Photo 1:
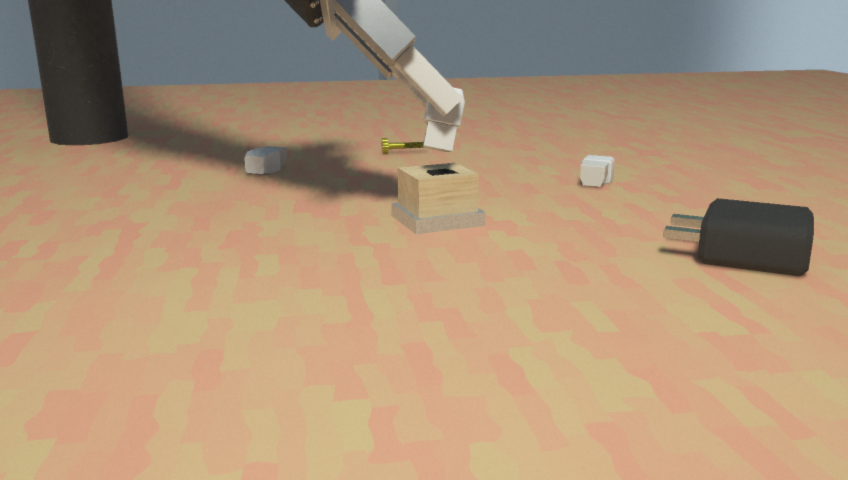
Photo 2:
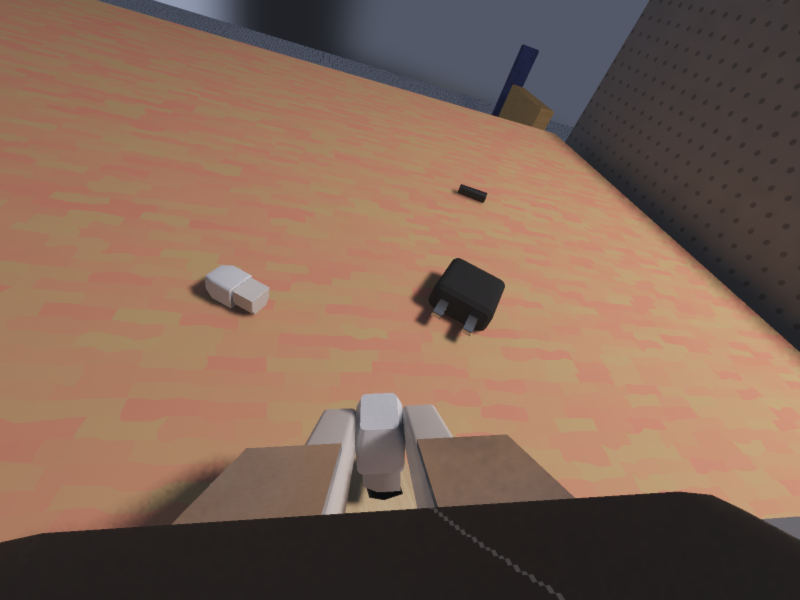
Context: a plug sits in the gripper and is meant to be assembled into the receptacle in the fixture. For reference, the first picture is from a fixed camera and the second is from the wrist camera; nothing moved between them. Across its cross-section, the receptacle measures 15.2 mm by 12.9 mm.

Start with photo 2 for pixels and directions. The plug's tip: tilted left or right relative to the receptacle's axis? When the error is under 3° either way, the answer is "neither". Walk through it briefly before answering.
Tip at (381,471)
30 mm back along its center line: (379,414)
If it were straight, that would be at (406,433)
The difference has a component of 25.8 px left
At about 3.23 px/mm, that's 25.8 / 3.23 = 8.0 mm
Its upper end leans asin(8.0 / 30) = 15° that way, so its tip points right
Answer: right
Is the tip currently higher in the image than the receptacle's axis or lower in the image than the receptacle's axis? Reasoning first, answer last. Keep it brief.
Tip at (381,471), receptacle at (381,478)
Gap along the axis ≈ 11.3 mm
Pushed straight in, it lands at (373,483)
Its miss has a component of 5.8 px down in the image
Scale that way ≈ 2.81 px/mm
Offset = 5.8 / 2.81 = 2.1 mm
Answer: lower
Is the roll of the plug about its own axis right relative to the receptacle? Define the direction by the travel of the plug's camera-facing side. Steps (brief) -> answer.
Across its tip, its midline runs from (363,472) to (398,470)
Matched to the receptacle, that would run from (364,478) to (397,465)
So it's rolled about 19° left
Answer: no
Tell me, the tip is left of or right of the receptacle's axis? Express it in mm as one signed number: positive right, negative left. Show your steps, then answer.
Tip at (381,471), receptacle at (381,478)
Gap along the axis ≈ 11.3 mm
Pushed straight in, it lands at (373,483)
Its miss has a component of 7.1 px left
Scale that way ≈ 2.6 px/mm
Offset = 7.1 / 2.6 = 2.7 mm
Answer: -2.7
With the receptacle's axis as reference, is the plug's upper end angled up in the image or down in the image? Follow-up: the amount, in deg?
up, 11°
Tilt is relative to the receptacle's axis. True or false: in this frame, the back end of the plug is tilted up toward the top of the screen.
True
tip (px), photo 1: (436,149)
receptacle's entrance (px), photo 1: (441,171)
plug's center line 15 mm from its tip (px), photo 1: (442,120)
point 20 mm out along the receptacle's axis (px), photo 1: (441,133)
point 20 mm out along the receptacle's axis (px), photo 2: (395,456)
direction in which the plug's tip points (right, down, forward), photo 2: [-0.01, 0.85, 0.53]
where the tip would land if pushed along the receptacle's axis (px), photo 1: (436,170)
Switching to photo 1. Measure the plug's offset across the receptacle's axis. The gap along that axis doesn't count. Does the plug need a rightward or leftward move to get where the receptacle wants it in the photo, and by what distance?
Rightward, 2.2 mm
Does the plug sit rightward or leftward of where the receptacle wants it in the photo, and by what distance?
Leftward, 2.2 mm
